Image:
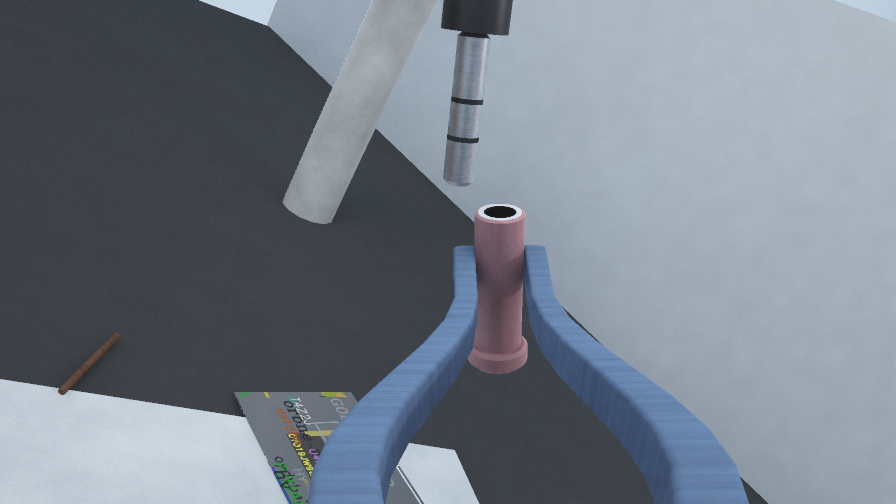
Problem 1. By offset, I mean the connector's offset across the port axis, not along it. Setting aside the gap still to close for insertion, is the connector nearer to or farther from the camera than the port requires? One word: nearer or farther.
farther
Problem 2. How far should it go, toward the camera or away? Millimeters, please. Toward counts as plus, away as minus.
+1.2 mm
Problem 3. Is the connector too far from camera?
Yes
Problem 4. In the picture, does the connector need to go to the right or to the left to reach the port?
It needs to go to the right.
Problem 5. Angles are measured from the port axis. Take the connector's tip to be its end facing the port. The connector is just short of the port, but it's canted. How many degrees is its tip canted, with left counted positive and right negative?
+6°
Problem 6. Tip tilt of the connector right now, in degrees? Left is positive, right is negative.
+6°
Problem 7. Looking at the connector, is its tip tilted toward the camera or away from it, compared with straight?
toward
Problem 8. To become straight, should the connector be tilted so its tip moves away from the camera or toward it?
It should be tilted so its tip moves away from the camera.
